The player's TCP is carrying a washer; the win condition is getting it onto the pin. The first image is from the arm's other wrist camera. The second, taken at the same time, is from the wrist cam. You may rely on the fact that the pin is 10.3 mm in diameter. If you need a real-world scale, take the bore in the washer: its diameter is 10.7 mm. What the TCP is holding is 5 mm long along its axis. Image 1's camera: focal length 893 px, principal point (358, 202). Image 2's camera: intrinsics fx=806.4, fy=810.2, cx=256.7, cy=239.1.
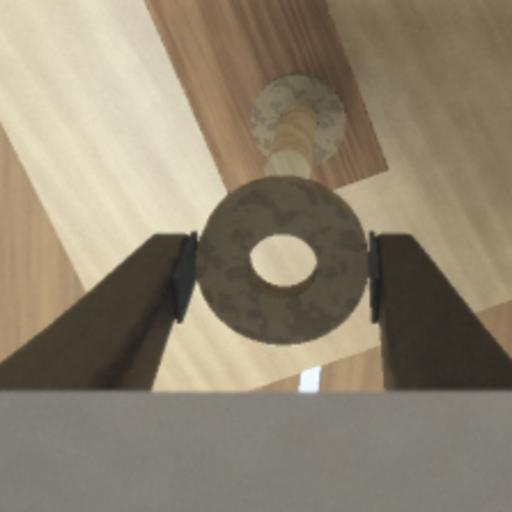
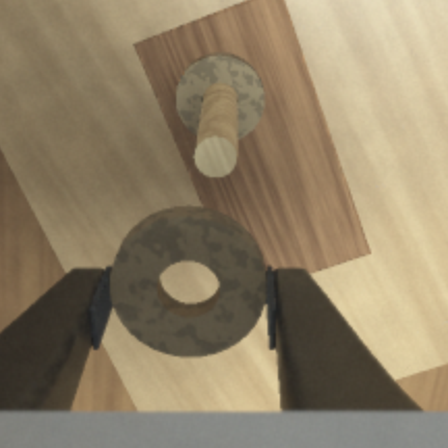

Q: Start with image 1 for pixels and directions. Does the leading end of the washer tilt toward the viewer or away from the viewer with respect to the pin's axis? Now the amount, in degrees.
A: 1 degree toward

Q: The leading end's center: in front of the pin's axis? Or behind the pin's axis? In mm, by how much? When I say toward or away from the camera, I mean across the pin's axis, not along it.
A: 3 mm in front

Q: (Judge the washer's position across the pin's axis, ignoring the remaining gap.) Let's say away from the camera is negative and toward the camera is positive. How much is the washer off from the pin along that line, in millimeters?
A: +3 mm

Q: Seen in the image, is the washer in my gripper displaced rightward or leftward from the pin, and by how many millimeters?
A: Rightward, 2 mm

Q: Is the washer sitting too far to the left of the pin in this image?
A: No
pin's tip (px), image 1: (287, 172)
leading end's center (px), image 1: (284, 255)
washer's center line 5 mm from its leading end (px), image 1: (282, 266)
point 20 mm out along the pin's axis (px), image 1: (281, 198)
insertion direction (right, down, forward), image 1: [-0.02, -0.29, 0.96]
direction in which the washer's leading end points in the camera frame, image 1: [-0.03, -0.31, 0.95]
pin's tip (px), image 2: (215, 157)
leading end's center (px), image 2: (190, 276)
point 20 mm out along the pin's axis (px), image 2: (213, 186)
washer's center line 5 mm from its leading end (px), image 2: (188, 289)
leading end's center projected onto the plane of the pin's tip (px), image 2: (203, 166)
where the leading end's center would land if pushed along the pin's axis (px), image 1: (300, 163)

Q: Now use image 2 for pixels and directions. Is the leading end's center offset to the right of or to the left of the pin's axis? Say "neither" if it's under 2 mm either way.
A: left

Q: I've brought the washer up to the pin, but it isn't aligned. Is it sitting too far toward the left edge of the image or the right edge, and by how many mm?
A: The left edge, 3 mm

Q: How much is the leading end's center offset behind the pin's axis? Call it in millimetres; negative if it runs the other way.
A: 3

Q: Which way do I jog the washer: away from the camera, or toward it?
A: toward
